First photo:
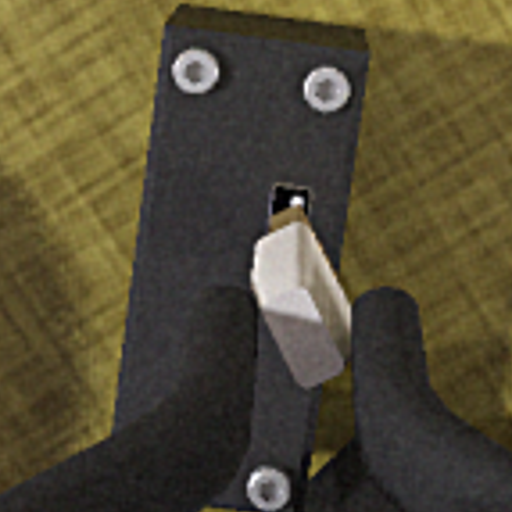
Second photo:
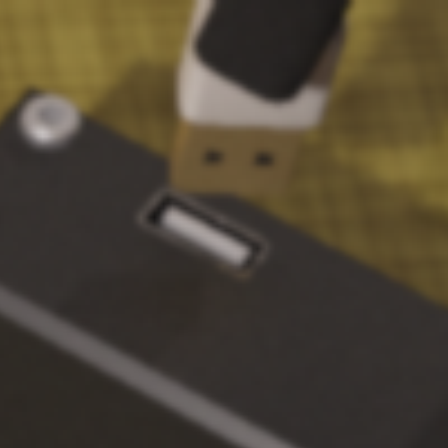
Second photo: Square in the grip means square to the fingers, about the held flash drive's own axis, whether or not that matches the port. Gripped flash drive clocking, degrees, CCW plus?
+27.0°
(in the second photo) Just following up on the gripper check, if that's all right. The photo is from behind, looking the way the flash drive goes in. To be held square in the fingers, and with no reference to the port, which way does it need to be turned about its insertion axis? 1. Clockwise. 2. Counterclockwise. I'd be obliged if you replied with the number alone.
1
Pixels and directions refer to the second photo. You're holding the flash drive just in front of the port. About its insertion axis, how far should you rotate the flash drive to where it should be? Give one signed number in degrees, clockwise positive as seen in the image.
+34.1°
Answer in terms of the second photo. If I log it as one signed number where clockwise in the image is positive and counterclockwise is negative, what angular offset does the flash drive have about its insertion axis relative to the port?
-34.1°
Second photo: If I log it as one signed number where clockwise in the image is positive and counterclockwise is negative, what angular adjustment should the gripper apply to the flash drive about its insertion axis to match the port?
34.1°
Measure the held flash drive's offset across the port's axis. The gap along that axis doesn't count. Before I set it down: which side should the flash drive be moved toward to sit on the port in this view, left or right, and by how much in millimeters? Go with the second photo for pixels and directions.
Left, 1 millimeter
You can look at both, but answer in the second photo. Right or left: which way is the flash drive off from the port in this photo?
It's off to the right.
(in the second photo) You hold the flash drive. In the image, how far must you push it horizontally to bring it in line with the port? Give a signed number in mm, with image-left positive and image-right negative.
+1 mm
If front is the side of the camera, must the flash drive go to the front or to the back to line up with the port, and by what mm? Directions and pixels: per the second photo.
To the front, 2 mm.
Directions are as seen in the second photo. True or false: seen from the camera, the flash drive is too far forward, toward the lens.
False
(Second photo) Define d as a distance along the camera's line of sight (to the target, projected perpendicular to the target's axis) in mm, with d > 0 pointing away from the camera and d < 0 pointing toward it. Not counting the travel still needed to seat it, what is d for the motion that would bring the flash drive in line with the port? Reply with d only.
-2
